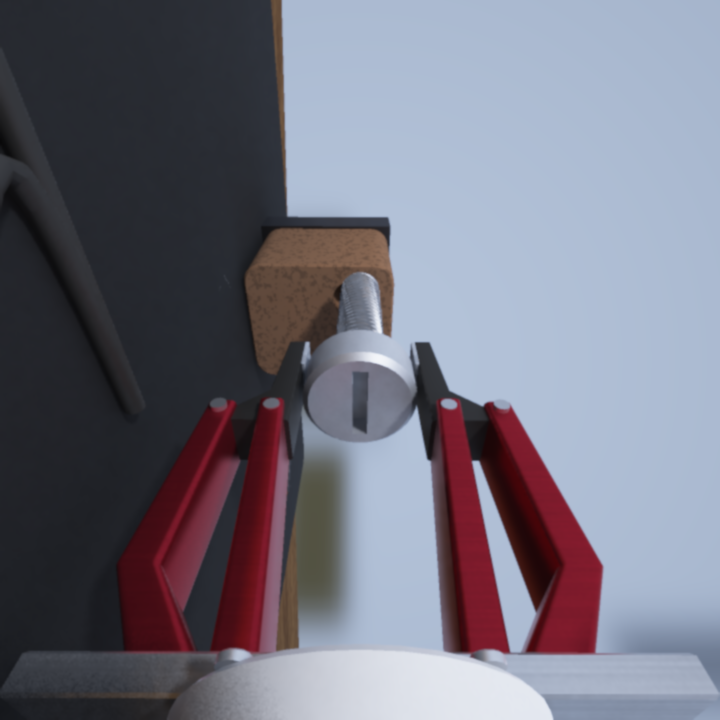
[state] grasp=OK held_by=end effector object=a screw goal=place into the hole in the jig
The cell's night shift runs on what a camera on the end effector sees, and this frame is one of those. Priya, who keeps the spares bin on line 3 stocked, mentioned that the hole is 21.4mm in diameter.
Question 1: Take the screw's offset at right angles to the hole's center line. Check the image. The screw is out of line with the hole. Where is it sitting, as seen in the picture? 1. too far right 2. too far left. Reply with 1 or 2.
1
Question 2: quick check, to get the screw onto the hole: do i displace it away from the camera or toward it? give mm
away from the camera, 11 mm
